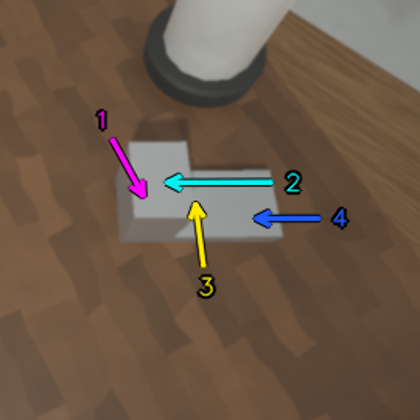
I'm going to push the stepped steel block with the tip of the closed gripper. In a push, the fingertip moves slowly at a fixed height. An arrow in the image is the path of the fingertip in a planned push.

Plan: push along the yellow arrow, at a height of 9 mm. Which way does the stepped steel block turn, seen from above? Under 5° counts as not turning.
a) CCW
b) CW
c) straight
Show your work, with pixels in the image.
The push goes from (203, 265) to (195, 204).
In the image, it goes mostly up.
The center of mass is at (174, 199). Projected to the push's height, it's at (169, 205).
The push's line passes right of the center of mass.
Pushing up, right of the center of mass, turns it counterclockwise.
Answer: a
